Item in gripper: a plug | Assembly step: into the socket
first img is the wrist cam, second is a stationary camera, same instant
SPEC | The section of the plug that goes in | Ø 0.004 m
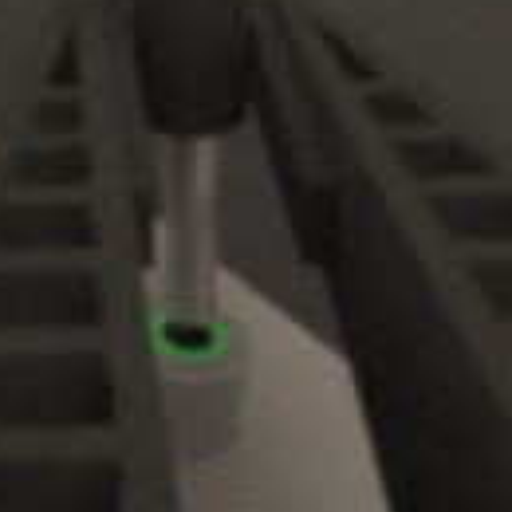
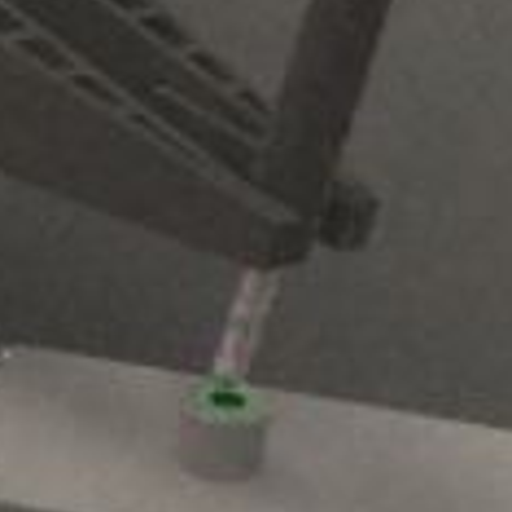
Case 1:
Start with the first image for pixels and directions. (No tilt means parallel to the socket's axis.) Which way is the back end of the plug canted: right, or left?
It's canted left.
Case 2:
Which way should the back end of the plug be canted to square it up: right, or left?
It should be canted right.
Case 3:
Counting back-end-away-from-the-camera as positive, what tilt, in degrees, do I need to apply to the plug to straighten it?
-3 degrees
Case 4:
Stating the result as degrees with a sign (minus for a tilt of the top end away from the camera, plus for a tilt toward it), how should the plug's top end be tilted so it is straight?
+3°
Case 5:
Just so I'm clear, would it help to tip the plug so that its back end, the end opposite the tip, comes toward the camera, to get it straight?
Yes
